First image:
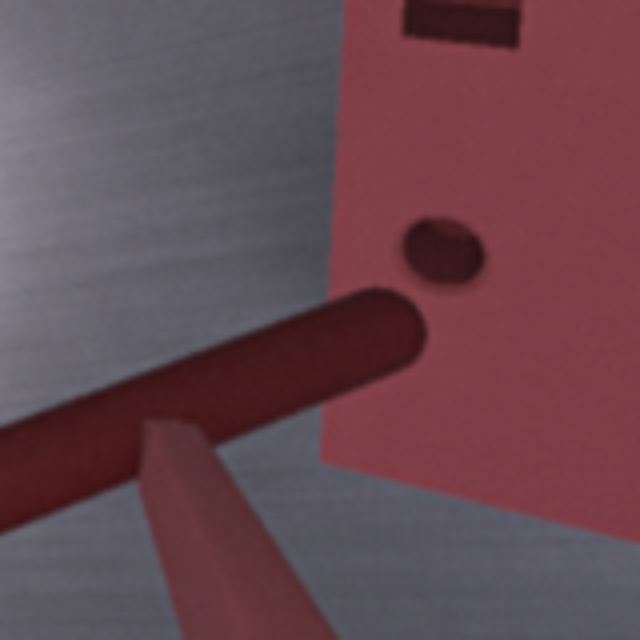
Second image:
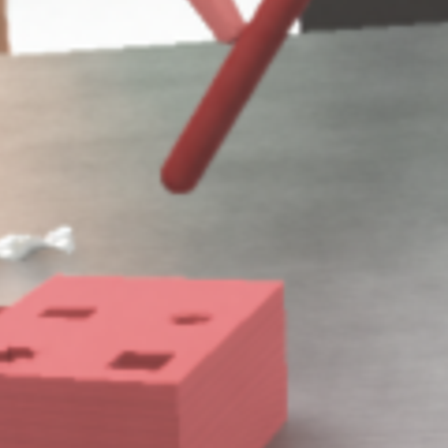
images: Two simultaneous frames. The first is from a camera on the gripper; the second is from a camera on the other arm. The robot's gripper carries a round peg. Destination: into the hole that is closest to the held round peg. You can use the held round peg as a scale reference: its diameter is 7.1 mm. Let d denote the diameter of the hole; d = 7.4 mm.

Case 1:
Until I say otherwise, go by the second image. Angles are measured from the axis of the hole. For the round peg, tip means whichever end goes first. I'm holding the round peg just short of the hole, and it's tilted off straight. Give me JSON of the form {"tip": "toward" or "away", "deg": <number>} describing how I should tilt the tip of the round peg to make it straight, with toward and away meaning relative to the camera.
{"tip": "toward", "deg": 9.9}

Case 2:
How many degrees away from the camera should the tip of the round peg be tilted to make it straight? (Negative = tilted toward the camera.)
-9.9°

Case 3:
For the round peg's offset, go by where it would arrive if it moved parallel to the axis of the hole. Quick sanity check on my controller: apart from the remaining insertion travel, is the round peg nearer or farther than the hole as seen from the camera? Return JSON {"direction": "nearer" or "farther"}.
{"direction": "nearer"}

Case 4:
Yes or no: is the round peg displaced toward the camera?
Yes

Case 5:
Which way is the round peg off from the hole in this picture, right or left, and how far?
Left, 2.4 mm

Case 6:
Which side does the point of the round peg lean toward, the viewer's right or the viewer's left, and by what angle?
The viewer's left, 32.3°
